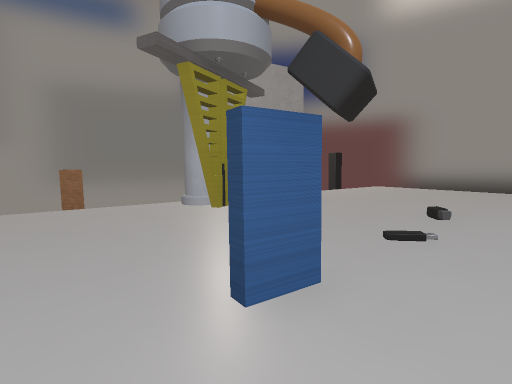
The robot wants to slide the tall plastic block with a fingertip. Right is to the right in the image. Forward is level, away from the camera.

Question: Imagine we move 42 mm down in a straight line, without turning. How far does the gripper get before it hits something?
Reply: About 35 mm
